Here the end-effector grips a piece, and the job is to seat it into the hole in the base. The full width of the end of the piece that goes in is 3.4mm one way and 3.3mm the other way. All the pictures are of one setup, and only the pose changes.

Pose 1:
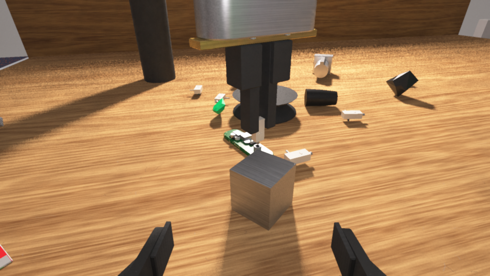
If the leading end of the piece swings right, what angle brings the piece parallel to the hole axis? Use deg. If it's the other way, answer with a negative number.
0.0

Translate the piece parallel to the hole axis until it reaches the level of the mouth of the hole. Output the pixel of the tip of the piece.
[257, 144]

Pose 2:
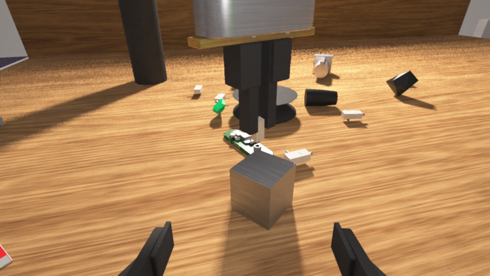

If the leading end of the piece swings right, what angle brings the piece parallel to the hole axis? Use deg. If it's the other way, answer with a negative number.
-1.7

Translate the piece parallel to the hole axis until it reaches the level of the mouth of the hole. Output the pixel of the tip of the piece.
[258, 145]

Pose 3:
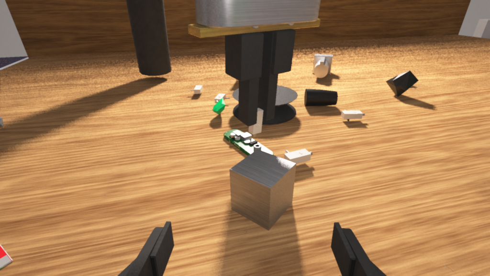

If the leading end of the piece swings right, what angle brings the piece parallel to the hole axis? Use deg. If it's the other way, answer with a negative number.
4.1

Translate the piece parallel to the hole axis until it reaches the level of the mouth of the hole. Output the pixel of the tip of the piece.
[254, 145]
